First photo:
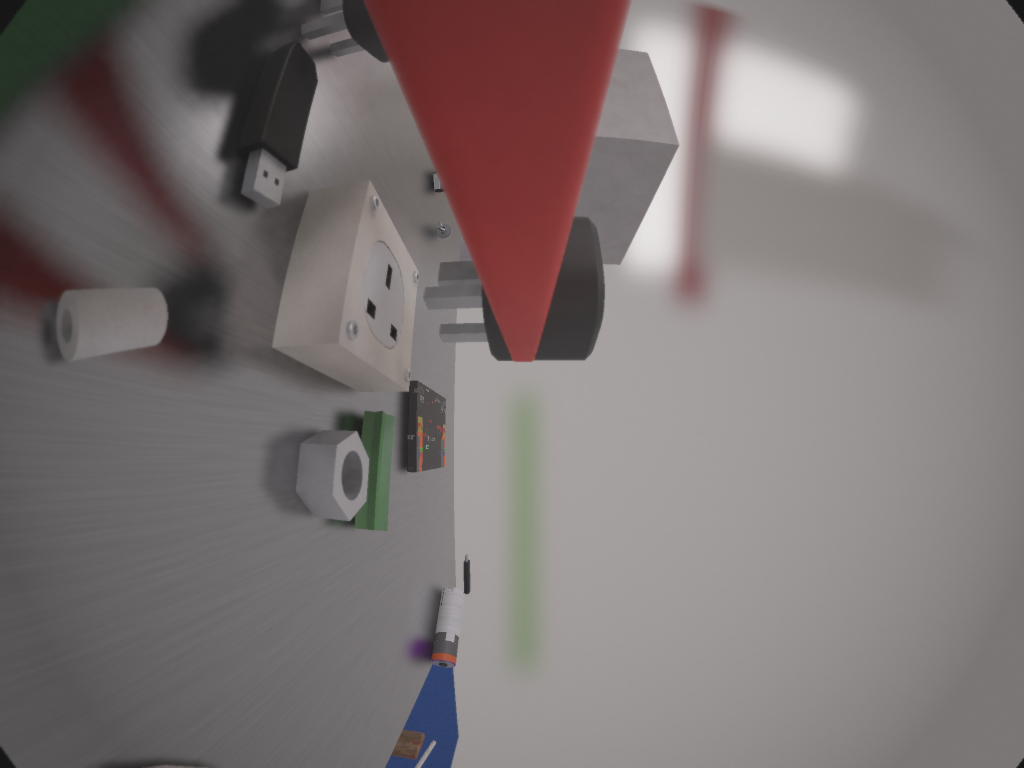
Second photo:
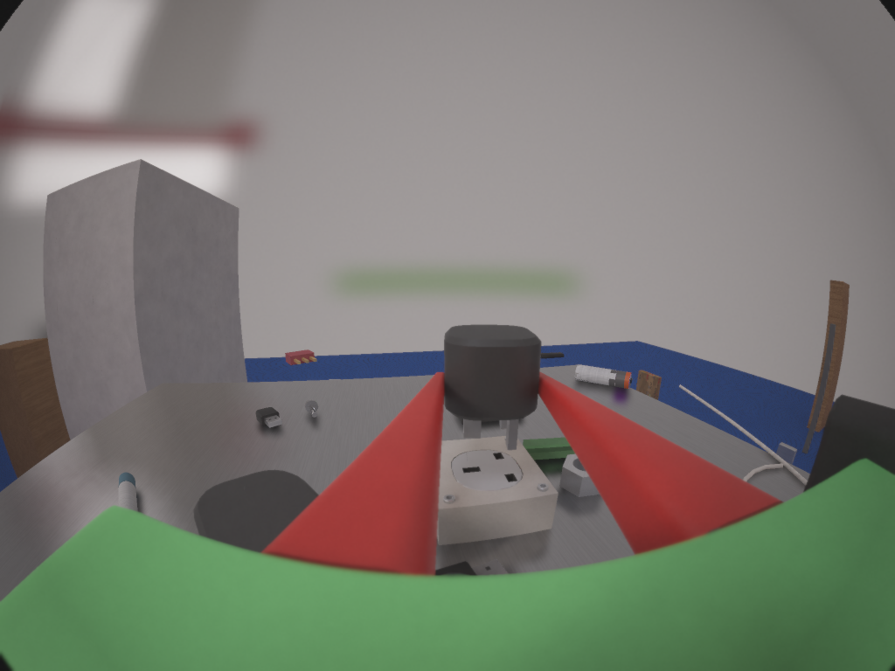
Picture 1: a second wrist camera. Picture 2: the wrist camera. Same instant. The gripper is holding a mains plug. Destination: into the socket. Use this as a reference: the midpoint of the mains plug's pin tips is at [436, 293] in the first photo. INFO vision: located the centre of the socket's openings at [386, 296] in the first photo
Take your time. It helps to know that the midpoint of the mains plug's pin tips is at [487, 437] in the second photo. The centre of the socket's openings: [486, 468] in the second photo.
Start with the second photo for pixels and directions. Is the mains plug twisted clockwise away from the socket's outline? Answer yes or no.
Yes
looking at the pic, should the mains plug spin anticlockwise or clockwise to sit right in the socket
anticlockwise
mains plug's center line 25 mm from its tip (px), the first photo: [511, 290]
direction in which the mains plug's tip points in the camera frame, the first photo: [-1.00, 0.01, 0.03]
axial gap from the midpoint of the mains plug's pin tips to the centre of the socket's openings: 18 mm
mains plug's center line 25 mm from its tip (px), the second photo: [489, 388]
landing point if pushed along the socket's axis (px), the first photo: [386, 295]
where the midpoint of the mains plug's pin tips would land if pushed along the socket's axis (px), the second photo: [486, 468]
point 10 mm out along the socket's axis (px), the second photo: [487, 451]
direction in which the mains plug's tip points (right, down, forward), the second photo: [0.00, 0.98, 0.19]
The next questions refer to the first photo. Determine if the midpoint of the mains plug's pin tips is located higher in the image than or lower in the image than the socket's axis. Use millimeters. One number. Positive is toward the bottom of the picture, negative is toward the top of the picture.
0
